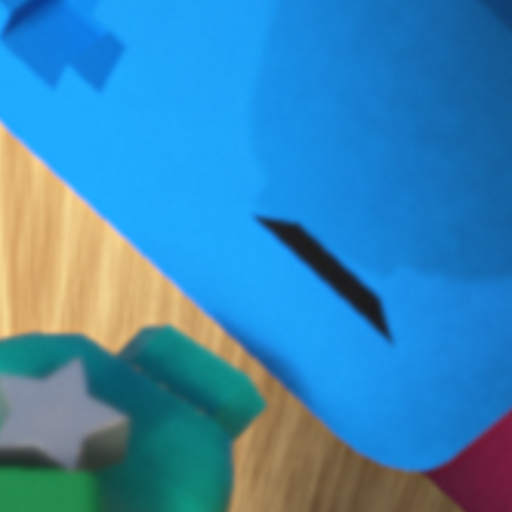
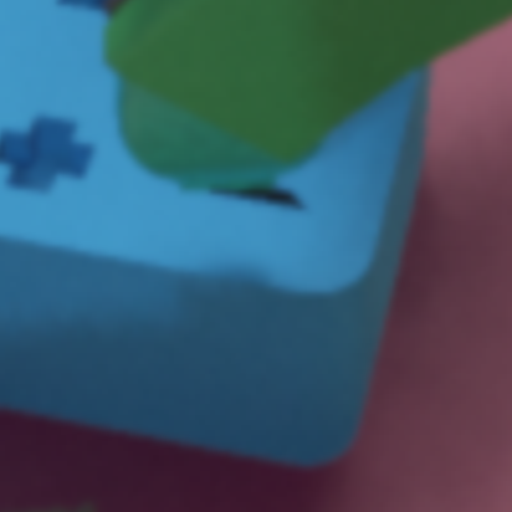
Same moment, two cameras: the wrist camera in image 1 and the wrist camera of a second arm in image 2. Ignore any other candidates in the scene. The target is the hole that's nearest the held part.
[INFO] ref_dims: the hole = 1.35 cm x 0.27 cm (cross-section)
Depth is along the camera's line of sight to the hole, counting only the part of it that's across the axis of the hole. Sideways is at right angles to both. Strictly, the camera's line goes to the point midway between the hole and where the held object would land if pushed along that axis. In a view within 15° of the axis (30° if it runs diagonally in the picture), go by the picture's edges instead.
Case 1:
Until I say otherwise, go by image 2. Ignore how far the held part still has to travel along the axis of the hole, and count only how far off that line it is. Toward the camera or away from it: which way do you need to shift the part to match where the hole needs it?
Away
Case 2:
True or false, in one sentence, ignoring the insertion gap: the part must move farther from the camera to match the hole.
True, it must move farther from the camera.
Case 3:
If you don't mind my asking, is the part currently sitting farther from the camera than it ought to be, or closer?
closer
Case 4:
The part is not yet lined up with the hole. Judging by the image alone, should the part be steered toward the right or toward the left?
Toward the right
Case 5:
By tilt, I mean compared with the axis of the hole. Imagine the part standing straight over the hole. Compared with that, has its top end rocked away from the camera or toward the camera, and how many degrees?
Toward the camera, 4.5 degrees.
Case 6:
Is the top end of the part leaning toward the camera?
Yes
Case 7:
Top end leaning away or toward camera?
toward
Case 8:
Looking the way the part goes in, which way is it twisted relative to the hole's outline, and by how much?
Counterclockwise, 17.5°
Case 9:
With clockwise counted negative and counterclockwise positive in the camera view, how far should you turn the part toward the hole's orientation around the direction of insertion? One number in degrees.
-17.5°
